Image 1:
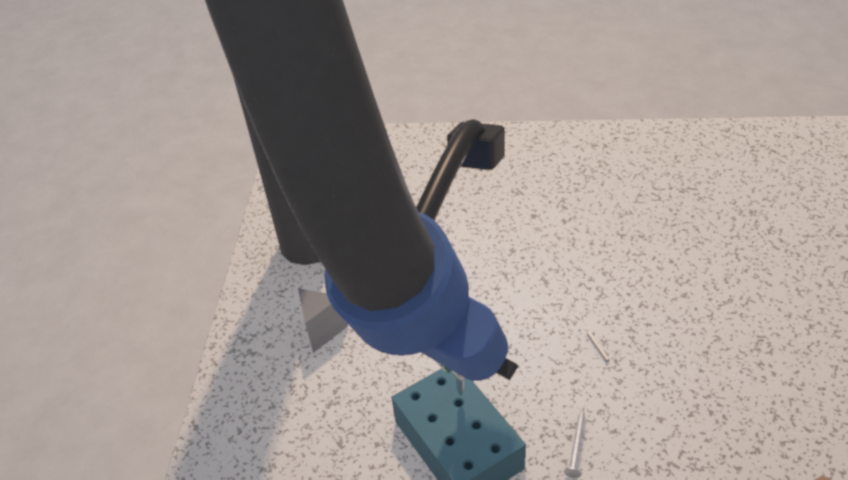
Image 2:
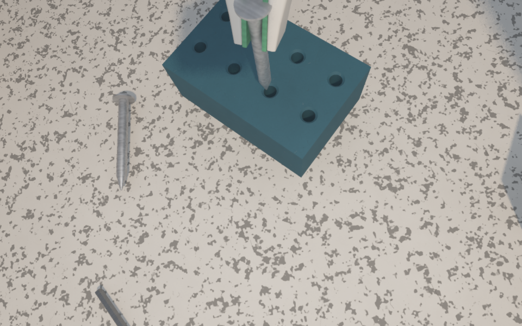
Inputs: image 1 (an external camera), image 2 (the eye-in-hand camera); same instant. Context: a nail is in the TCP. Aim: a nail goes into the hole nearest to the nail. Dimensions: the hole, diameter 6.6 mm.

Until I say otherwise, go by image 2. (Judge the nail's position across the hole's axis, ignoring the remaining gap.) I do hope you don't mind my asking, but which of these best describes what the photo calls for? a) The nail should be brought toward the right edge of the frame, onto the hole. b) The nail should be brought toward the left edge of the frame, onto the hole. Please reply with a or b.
a
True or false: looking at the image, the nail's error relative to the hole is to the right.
False
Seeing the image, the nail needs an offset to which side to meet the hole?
The right
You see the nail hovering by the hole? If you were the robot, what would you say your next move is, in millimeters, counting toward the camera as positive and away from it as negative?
-2 mm
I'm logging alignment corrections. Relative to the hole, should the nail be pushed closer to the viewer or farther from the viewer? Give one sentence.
It should be pushed farther from the viewer.
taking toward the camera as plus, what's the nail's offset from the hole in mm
+2 mm
